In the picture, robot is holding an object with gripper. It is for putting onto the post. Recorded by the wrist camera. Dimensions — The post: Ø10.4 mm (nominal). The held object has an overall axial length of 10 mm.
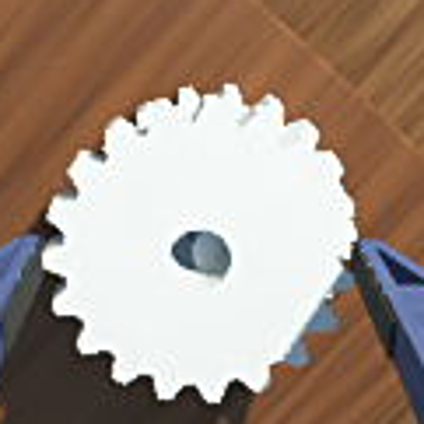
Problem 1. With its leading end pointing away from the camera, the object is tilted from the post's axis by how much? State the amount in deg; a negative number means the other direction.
0

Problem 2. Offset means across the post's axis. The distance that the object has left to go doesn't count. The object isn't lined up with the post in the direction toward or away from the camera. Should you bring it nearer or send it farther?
Farther

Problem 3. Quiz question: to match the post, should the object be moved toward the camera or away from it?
Away from it

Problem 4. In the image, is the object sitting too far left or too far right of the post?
Left

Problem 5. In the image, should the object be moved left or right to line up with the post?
Right

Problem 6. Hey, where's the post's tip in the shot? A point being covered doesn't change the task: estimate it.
x=220, y=251

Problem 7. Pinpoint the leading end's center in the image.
x=199, y=243

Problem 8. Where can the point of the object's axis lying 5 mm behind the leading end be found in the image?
x=199, y=251

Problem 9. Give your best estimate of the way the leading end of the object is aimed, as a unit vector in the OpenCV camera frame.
[-0.02, -0.27, 0.96]

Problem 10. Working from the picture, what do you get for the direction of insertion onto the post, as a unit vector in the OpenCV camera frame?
[-0.03, -0.27, 0.96]

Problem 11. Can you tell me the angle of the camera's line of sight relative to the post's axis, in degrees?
17°

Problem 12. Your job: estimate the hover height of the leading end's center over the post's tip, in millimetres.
0.4 mm

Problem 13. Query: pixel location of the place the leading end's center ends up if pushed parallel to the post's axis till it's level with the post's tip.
x=199, y=243

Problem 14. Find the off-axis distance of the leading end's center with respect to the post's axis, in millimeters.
4.4 mm

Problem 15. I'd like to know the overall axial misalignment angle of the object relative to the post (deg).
0°
